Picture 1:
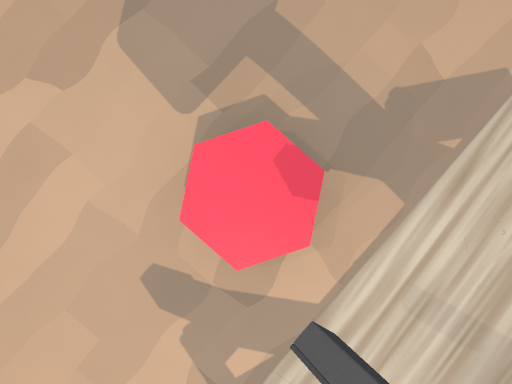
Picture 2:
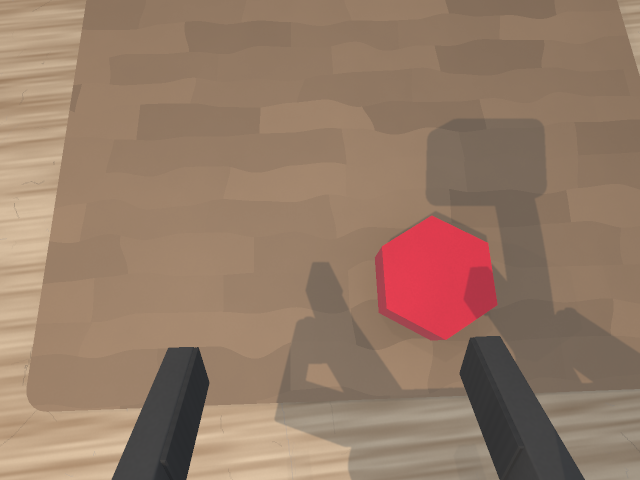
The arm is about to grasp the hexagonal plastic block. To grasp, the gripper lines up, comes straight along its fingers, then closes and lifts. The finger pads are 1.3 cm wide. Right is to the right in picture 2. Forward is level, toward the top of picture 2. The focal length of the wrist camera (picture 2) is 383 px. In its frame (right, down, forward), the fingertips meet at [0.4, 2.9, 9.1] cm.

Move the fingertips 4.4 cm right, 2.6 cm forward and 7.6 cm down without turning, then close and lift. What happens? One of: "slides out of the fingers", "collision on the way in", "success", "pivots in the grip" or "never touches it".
success

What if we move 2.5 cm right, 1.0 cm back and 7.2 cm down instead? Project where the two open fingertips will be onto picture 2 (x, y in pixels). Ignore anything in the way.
[313, 381] and [463, 376]

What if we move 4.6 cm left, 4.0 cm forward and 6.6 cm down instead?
[149, 259] and [293, 254]
